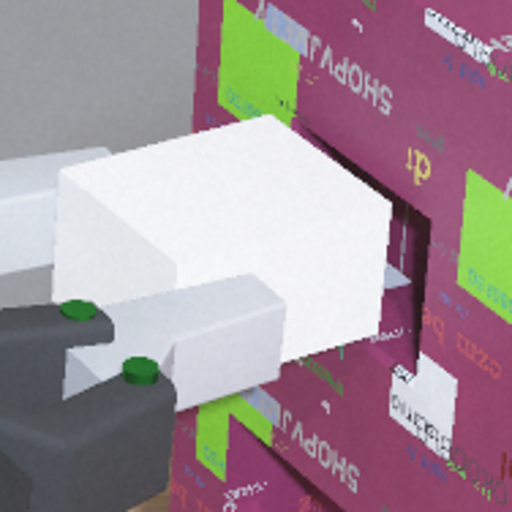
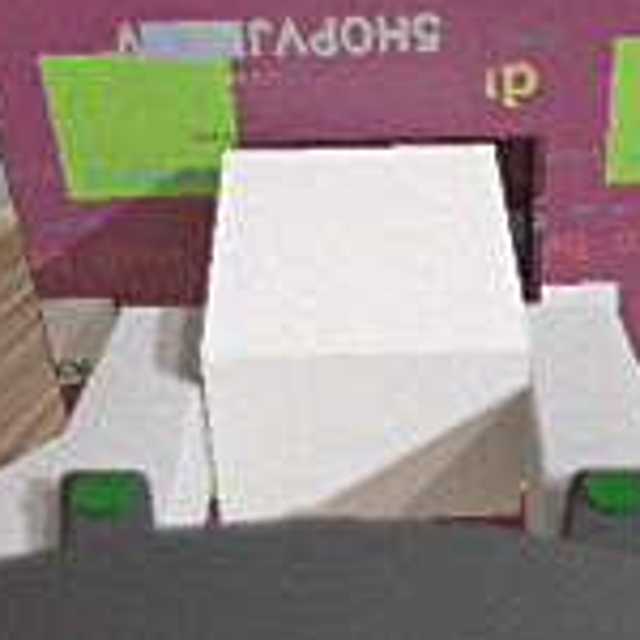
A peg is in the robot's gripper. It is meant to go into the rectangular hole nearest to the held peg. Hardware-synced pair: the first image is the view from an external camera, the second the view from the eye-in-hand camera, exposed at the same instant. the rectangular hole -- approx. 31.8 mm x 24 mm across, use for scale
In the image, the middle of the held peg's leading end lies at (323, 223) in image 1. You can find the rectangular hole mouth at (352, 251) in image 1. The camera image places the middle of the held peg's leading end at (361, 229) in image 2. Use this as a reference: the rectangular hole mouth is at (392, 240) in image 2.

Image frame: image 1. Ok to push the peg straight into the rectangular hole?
Not yet. Shift the peg 5 mm toward the bottom of the picture. Then guide it straight in.
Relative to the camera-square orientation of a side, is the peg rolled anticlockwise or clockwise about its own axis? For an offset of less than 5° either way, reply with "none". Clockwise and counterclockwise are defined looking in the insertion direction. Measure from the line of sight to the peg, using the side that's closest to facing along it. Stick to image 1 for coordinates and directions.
clockwise
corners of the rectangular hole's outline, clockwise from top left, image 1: (294, 125), (426, 223), (412, 380), (283, 278)
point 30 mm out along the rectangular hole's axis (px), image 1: (165, 299)
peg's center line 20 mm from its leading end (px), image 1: (202, 257)
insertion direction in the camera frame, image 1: [0.83, -0.23, 0.51]
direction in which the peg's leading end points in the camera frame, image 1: [0.80, -0.26, 0.54]
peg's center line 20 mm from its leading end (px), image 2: (365, 342)
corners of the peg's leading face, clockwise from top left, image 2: (225, 152), (492, 145), (486, 299), (240, 307)
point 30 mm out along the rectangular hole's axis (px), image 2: (391, 416)
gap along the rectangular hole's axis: 3 mm
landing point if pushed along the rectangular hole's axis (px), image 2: (362, 215)
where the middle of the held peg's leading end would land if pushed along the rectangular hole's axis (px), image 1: (341, 218)
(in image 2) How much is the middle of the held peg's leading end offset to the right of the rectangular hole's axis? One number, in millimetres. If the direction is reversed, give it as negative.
-3
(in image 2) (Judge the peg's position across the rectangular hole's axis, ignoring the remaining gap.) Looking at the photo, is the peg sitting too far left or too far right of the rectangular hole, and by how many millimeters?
Too far left, 3 mm
